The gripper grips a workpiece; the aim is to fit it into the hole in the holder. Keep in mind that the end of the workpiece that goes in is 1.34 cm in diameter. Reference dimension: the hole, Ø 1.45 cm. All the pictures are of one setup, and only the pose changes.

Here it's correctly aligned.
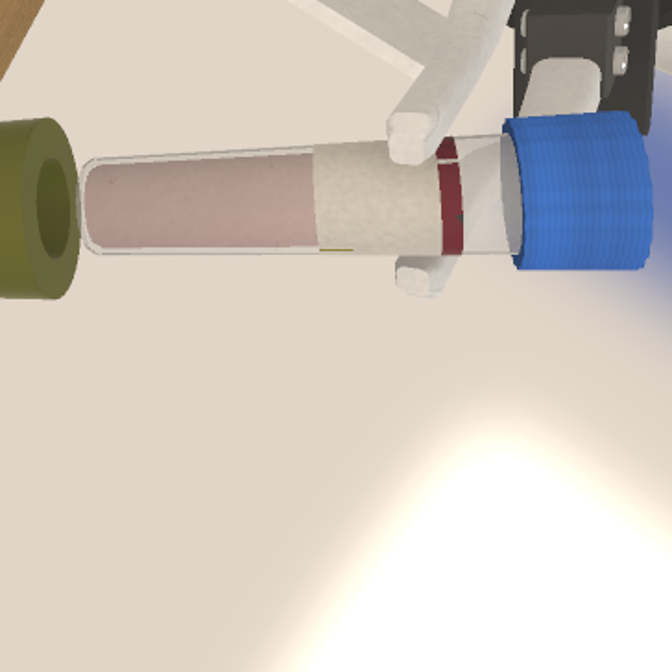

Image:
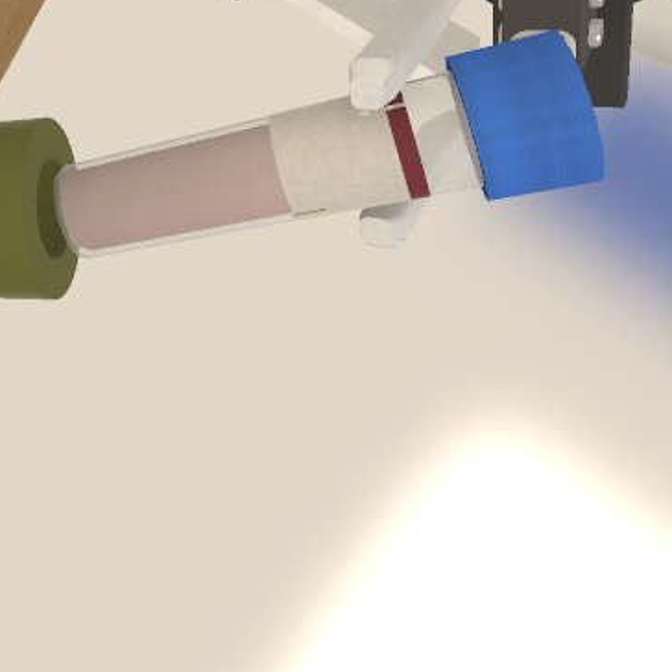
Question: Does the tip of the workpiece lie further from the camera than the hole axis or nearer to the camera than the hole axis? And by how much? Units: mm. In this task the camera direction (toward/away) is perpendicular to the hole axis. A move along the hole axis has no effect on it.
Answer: further, 1.4 mm
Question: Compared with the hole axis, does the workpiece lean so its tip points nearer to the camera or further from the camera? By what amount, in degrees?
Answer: further, 2 deg
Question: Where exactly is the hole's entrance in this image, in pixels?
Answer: x=54, y=207

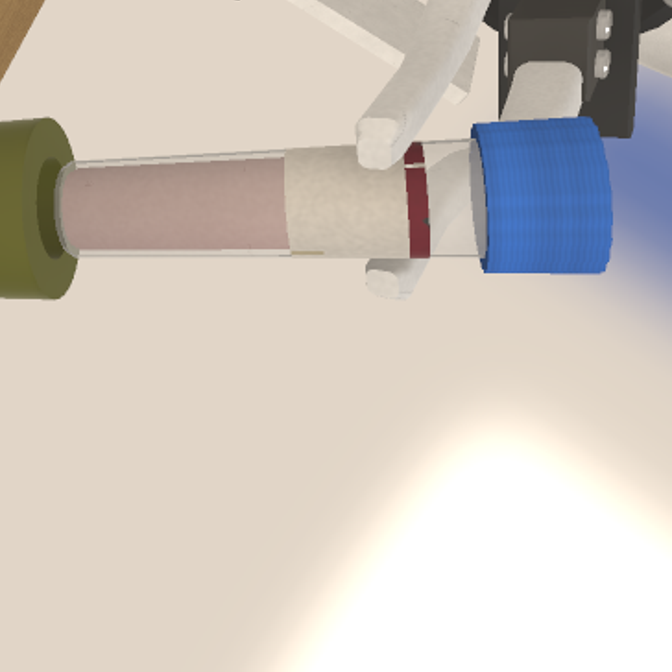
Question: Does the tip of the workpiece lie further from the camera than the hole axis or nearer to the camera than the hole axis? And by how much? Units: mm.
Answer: further, 0.1 mm
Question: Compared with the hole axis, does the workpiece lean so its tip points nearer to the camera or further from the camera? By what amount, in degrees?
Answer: 0 deg
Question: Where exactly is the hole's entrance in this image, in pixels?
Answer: x=54, y=207

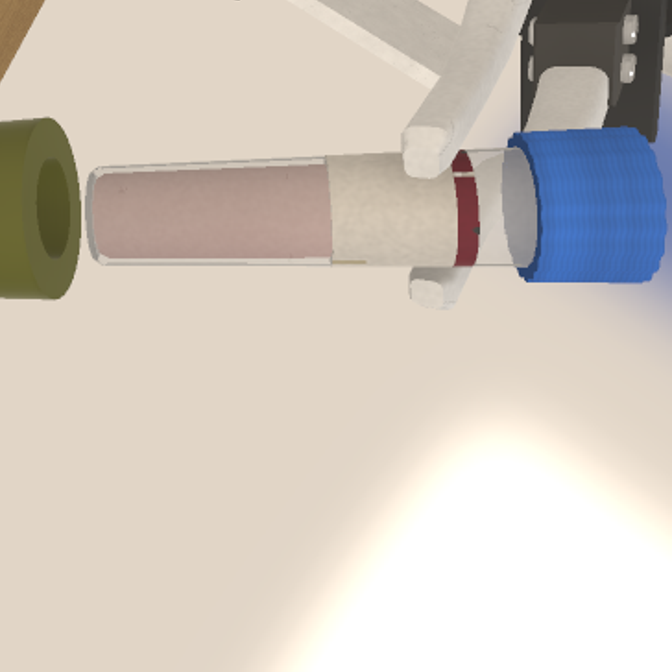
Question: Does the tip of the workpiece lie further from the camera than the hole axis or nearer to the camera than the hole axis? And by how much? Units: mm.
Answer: nearer, 1.8 mm
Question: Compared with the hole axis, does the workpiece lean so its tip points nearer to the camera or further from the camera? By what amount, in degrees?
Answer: nearer, 5 deg
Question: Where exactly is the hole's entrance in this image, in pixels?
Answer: x=54, y=207

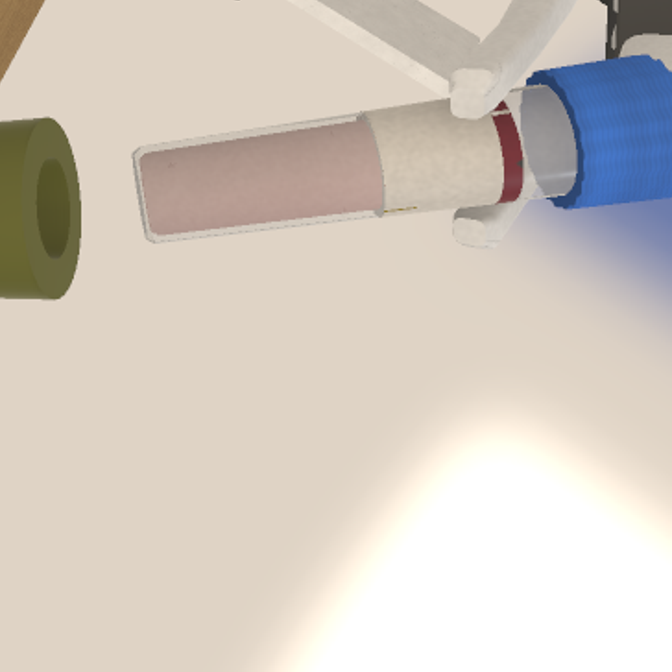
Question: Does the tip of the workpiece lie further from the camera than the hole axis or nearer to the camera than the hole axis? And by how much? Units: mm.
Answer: further, 2.3 mm
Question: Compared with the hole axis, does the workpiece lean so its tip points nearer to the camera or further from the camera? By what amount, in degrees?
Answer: nearer, 10 deg
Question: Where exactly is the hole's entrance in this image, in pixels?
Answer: x=54, y=207

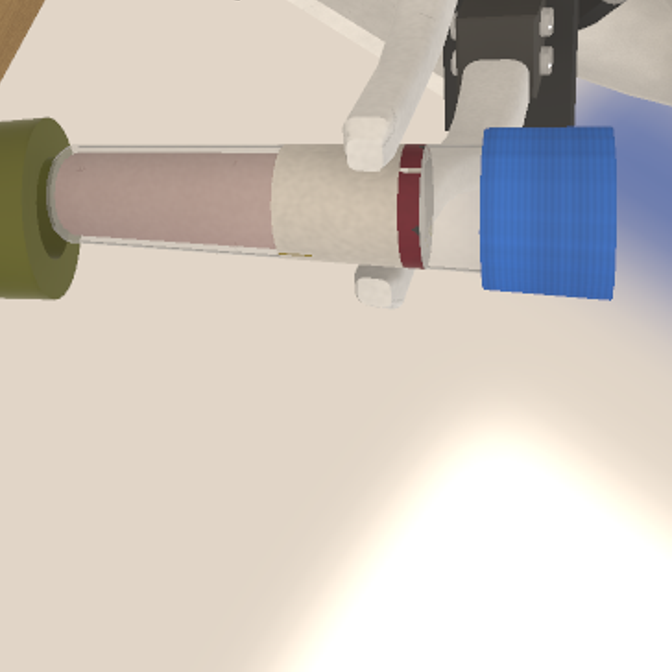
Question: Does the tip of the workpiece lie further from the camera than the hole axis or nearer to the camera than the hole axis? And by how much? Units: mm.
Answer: nearer, 1.4 mm
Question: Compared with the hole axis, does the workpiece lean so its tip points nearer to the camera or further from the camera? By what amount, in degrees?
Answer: further, 8 deg
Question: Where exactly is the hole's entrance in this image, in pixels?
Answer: x=54, y=207

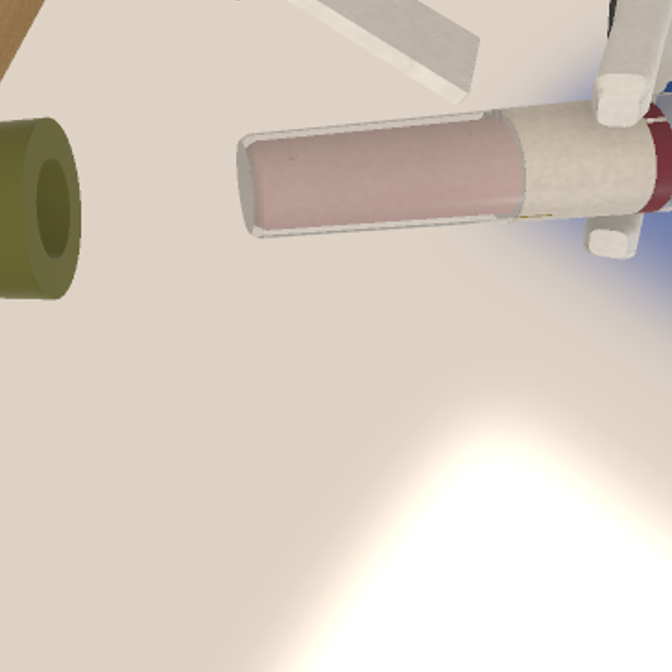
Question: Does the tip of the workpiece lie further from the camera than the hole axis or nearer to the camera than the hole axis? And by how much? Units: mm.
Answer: further, 0.7 mm
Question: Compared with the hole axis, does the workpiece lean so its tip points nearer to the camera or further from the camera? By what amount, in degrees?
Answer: nearer, 15 deg
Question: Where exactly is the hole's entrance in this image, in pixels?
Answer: x=54, y=207
